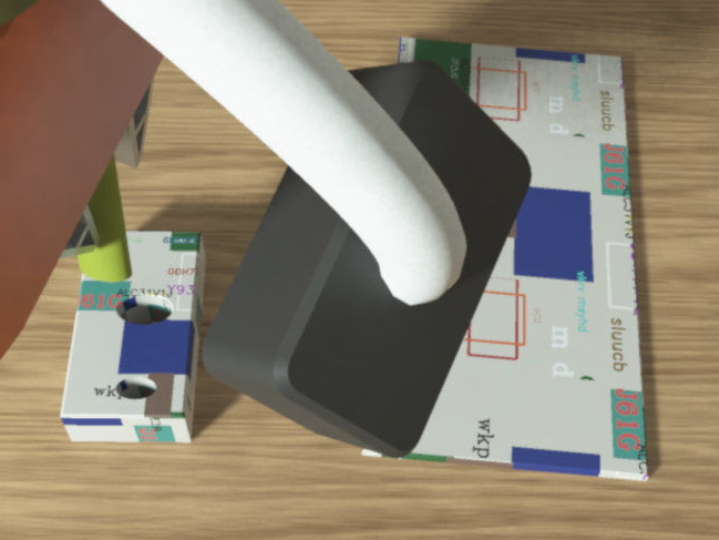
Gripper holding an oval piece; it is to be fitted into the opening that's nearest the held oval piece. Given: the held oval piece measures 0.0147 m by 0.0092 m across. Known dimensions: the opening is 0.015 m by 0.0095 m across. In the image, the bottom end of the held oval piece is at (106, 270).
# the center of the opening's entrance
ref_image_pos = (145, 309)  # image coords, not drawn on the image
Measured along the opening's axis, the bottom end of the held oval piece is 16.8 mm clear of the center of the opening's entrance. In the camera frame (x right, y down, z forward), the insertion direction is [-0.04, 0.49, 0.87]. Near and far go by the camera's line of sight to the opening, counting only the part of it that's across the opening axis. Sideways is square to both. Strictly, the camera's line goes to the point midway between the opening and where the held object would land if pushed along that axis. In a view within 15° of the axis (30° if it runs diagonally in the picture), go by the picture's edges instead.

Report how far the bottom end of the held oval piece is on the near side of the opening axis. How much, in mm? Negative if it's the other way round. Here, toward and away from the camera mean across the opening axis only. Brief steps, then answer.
Tip at (106, 270), opening at (145, 309)
Gap along the axis ≈ 16.8 mm
Pushed straight in, it lands at (117, 306)
Its miss has a component of 10.5 px to the far side
Scale that way ≈ 3.04 px/mm
Offset = 10.5 / 3.04 = 3.5 mm
Answer: -3.5
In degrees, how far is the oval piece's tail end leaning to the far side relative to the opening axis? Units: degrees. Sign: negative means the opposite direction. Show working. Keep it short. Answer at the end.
If it were straight, the oval piece would be seen about 37° from end-on
It's seen about 56° from end-on
Its tail end leans 56 - 37 = 19° to the far side, so its tip points to the near side
Answer: 19
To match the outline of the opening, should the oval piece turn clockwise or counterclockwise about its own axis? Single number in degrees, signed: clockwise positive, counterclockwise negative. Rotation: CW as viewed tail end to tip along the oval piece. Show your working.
Across its tip, its midline runs from (82, 263) to (130, 277)
Matched to the opening, that would run from (77, 270) to (134, 270)
So it's rolled about 23° clockwise
Answer: -23
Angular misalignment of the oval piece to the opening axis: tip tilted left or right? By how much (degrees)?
left, 6°
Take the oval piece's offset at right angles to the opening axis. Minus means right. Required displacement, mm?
-6.8 mm
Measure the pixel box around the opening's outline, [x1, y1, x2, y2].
[117, 294, 172, 324]
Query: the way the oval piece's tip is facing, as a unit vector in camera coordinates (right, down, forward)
[-0.03, 0.76, 0.65]
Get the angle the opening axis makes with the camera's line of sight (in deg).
34°
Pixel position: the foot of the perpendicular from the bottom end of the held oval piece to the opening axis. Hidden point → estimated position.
(135, 273)
